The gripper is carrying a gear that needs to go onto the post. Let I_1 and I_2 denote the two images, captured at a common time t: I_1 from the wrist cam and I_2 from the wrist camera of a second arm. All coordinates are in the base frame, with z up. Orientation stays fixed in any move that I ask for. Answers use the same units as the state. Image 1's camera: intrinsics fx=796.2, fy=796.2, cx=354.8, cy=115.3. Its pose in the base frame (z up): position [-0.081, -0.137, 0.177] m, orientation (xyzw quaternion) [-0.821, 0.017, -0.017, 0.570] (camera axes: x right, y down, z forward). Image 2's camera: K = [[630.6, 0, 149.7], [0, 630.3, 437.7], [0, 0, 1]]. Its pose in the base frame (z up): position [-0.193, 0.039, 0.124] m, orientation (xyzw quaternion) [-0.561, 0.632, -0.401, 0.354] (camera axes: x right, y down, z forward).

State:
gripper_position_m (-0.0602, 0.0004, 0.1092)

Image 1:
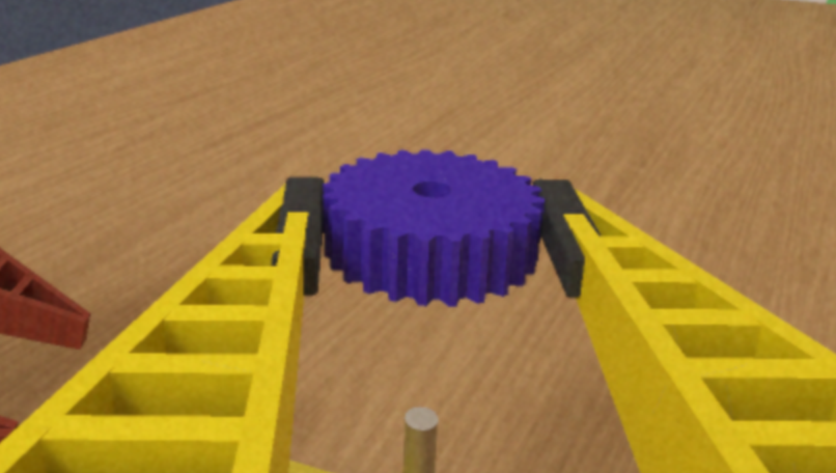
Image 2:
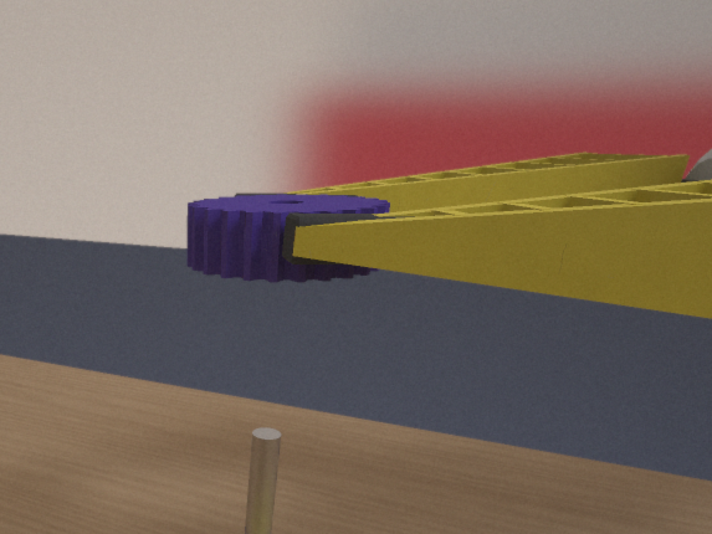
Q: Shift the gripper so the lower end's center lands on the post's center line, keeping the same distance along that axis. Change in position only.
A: (0.0000, 0.0000, 0.0000)
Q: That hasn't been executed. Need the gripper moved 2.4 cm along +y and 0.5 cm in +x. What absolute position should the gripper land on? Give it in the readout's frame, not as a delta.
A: (-0.0552, 0.0244, 0.1092)
